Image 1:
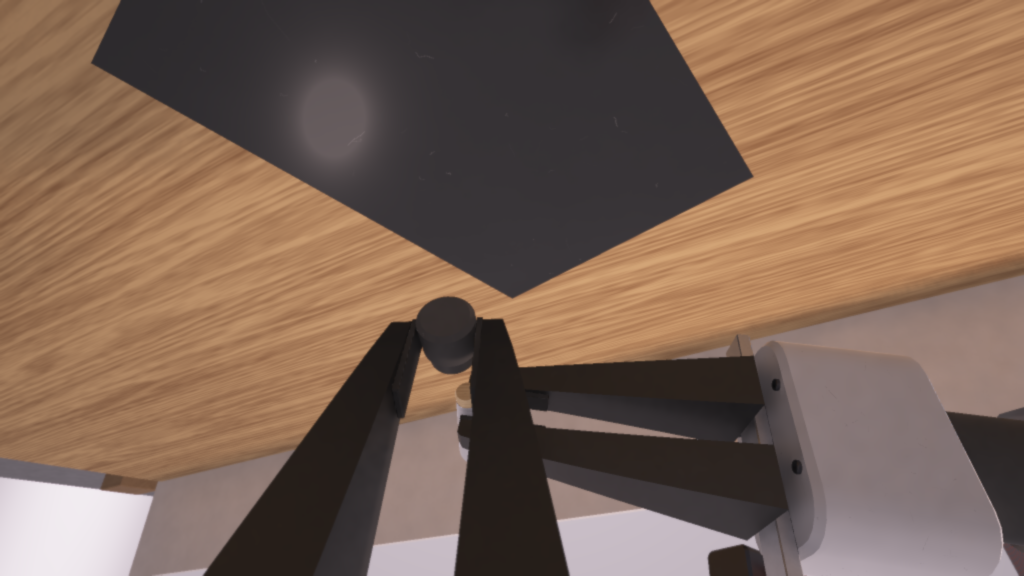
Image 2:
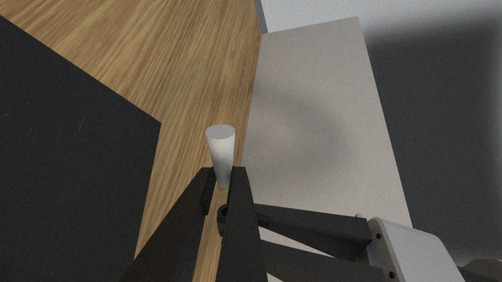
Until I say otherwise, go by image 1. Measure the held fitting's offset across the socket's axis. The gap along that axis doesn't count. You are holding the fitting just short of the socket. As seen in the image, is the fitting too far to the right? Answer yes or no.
Yes
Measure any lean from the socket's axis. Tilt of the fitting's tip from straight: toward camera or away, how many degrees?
Away, 3.1°
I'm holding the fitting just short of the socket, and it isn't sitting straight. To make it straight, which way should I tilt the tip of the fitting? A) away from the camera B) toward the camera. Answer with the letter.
B
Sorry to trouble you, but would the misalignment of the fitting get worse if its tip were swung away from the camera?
Yes
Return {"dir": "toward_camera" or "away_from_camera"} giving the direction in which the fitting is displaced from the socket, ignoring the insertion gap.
{"dir": "toward_camera"}
